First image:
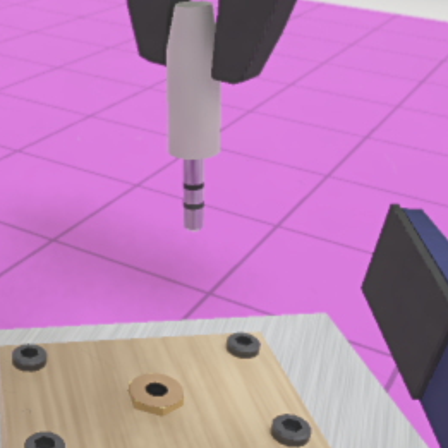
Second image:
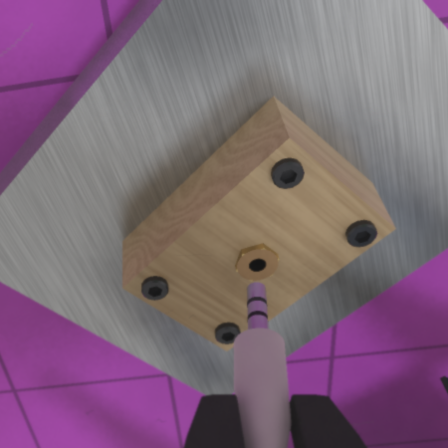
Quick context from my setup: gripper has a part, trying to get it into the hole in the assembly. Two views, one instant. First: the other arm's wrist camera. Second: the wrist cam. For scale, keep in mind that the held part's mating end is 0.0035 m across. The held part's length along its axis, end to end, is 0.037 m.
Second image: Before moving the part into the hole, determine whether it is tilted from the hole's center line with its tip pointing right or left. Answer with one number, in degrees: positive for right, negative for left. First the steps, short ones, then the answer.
Tip at (256, 287)
30 mm back along its center line: (262, 424)
If it were straight, that would be at (286, 420)
The difference has a component of 24.2 px left
At about 6.68 px/mm, that's 24.2 / 6.68 = 3.6 mm
Its back end leans asin(3.6 / 30) = 7° that way, so its tip points right
Final answer: 7

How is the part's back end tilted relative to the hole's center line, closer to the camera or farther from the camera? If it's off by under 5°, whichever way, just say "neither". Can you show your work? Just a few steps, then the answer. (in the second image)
Tip at (256, 287)
30 mm back along its center line: (262, 424)
If it were straight, that would be at (286, 420)
The difference has a component of 1.0 px farther from the camera
At about 3.88 px/mm, that's 1.0 / 3.88 = 0.3 mm
Its back end leans asin(0.3 / 30) = 1° that way, so its tip points closer to the camera
Final answer: neither

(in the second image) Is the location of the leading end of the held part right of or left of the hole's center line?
Left

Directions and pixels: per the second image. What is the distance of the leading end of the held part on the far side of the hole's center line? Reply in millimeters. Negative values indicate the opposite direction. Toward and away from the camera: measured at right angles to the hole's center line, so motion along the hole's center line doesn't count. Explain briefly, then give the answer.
The second image: tip at (256, 287), hole at (257, 265)
The first image: tip at (193, 228), hole at (156, 389)
Let g be the gap along the axis, d the offset away from the second image's camera, and s the offset to the right in the second image
s ≈ -1.3 mm
In the second image it looks 3.9 mm out along the axis: 0.67 g + 0.75 d = 3.9
In the first image it looks 28.5 mm out along the axis: 0.79 g - 0.59 d - 0.16 s = 28.5
Solving: g = 23.8 mm, d = -16.1 mm
Final answer: -16.1
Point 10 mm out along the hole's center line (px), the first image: (162, 342)
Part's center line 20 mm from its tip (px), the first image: (193, 114)
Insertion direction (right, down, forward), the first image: [-0.04, 0.84, 0.54]
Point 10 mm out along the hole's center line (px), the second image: (264, 295)
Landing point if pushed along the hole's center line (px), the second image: (239, 211)
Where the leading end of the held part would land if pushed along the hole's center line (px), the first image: (178, 340)
